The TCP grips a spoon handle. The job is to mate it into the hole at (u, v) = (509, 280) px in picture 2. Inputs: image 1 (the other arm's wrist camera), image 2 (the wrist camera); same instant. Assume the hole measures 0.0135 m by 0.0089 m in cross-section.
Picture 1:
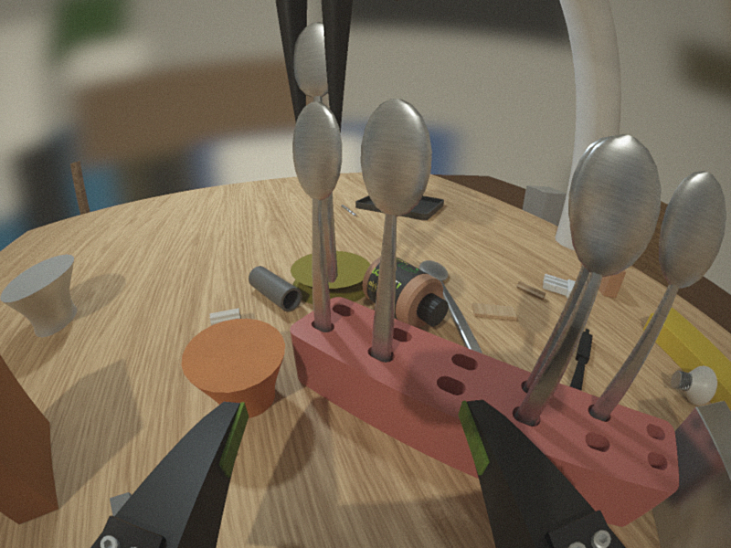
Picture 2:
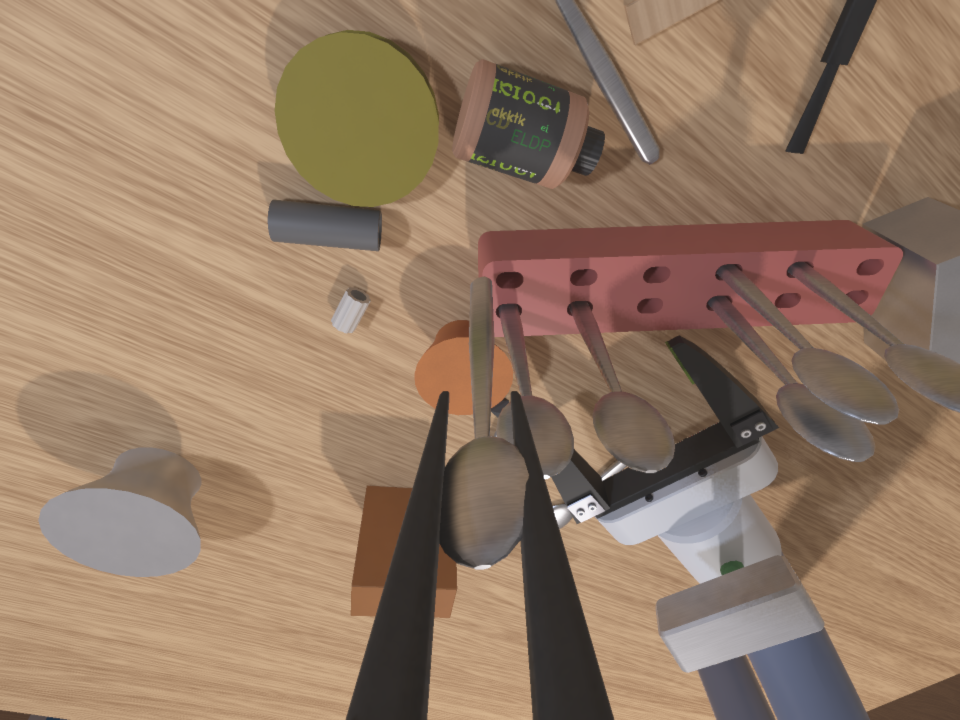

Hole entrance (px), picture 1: (343, 310)
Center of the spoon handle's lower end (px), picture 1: (330, 281)
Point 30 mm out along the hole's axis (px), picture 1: (342, 262)
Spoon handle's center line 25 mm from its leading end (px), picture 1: (326, 240)
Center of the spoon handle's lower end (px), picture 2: (481, 280)
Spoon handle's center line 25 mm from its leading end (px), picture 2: (481, 307)
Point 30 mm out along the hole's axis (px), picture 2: (517, 311)
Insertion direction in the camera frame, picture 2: [-0.06, -0.59, 0.81]
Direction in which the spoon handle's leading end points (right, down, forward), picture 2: [0.00, -0.59, 0.81]
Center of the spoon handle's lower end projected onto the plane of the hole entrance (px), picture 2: (479, 269)
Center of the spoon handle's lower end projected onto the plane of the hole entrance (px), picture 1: (330, 297)
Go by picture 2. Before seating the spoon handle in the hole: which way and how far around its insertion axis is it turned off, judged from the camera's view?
counterclockwise 16°
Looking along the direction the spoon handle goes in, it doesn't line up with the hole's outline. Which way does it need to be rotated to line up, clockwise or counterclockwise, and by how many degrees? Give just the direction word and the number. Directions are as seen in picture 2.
clockwise 16
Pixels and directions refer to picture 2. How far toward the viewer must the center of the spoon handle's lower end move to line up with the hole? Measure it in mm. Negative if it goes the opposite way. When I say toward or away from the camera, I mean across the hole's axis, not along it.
-8.7
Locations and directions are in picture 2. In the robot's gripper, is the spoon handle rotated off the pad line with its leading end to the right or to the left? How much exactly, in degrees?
0 degrees
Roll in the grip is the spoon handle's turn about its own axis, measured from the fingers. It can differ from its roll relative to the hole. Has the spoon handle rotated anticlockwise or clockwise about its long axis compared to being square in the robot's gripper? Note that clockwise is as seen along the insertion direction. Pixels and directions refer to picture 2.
Anticlockwise
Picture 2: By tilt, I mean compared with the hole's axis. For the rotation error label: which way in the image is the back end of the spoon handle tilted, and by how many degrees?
Left, 3°
